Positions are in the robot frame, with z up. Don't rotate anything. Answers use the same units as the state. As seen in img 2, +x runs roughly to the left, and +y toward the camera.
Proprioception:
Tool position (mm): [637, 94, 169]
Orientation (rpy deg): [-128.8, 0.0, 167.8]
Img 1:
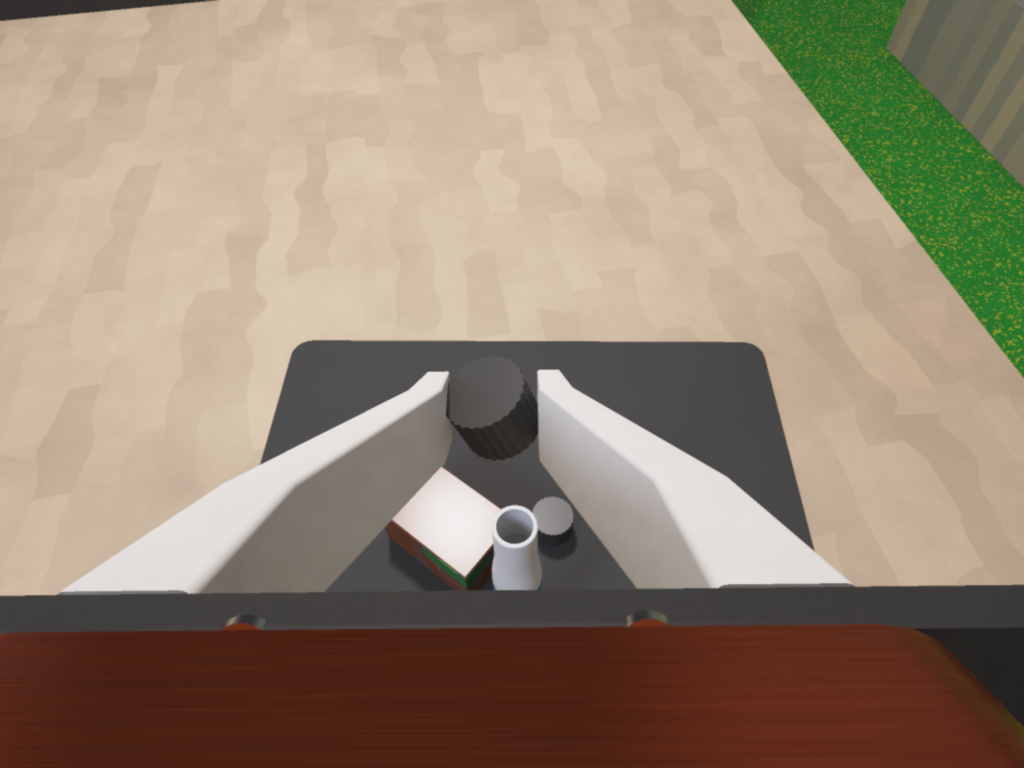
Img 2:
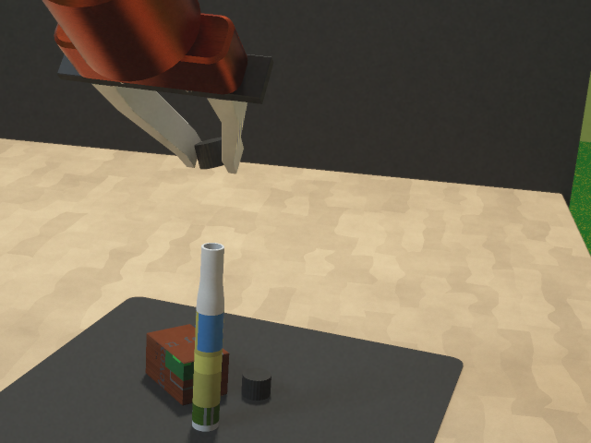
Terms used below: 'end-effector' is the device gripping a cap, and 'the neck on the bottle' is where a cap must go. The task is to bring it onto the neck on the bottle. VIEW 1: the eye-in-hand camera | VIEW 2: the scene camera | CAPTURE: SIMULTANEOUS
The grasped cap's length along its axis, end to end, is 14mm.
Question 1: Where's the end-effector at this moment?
[637, 94, 169]
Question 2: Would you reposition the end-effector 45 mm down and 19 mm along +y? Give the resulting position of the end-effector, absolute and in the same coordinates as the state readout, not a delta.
[637, 113, 124]
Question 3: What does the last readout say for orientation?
[-128.8, 0.0, 167.8]
